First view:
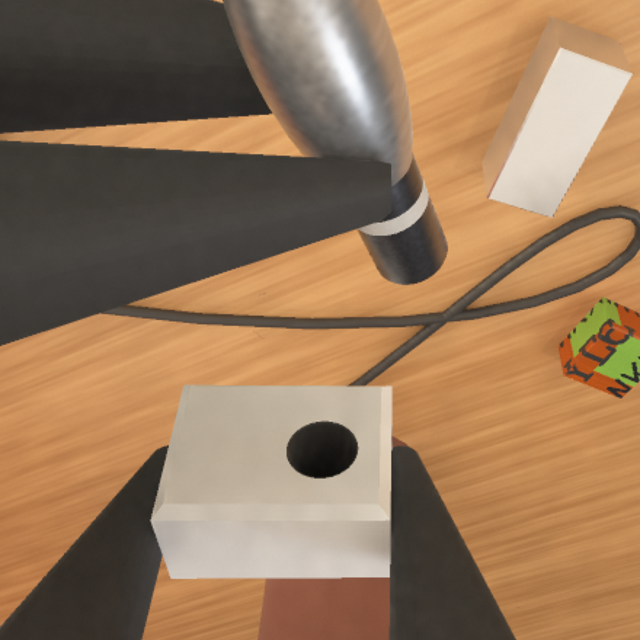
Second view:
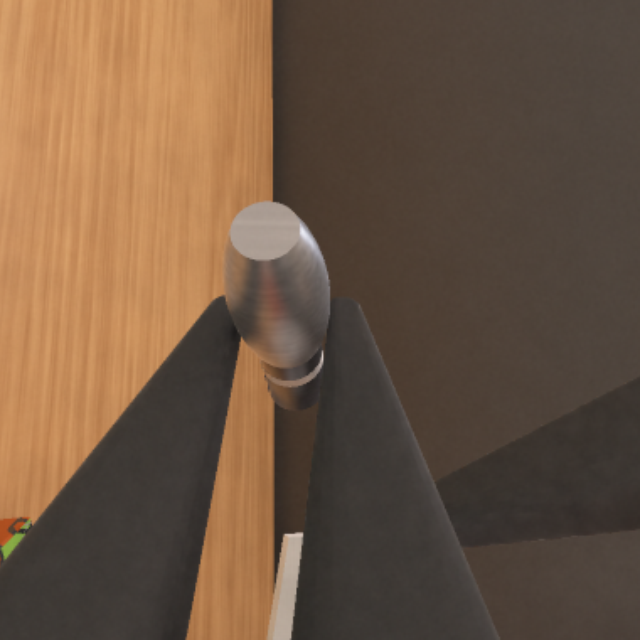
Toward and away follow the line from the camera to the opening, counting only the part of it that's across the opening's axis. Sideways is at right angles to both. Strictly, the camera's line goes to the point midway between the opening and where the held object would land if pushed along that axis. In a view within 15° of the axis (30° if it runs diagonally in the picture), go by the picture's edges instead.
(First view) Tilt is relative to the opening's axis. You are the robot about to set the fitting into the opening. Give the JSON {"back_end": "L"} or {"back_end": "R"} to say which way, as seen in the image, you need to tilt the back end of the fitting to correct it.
{"back_end": "R"}

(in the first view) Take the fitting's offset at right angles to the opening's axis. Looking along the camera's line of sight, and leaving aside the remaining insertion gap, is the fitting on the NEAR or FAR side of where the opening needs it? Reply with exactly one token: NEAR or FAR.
FAR

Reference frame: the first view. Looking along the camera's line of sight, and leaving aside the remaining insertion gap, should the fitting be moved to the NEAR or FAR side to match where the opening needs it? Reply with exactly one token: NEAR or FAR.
NEAR

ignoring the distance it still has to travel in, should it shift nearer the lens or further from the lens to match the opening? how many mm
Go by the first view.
nearer the lens, 1 mm

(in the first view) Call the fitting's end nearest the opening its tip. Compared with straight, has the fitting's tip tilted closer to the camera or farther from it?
Farther from the camera.

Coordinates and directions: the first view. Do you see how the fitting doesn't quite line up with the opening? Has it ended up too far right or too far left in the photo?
It's ended up too far right.
